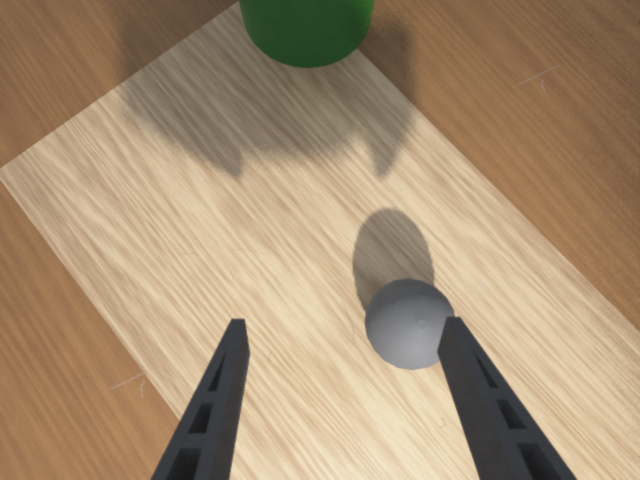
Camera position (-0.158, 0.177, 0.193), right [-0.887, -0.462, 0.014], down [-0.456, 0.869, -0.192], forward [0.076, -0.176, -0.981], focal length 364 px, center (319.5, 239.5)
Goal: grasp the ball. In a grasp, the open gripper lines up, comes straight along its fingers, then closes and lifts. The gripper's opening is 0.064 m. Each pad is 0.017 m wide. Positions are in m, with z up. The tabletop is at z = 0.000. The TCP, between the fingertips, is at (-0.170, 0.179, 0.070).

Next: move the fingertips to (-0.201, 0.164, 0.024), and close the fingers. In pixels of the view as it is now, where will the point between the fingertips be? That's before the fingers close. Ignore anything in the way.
(413, 329)

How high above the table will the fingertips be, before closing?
0.024 m

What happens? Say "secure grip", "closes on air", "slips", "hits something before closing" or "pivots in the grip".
secure grip
